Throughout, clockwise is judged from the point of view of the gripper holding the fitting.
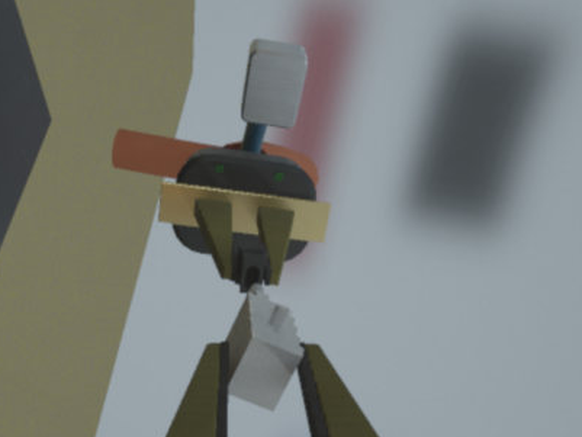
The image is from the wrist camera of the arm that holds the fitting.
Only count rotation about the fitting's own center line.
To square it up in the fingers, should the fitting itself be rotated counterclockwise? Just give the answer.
yes
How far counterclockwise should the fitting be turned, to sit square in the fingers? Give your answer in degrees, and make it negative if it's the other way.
+23.5
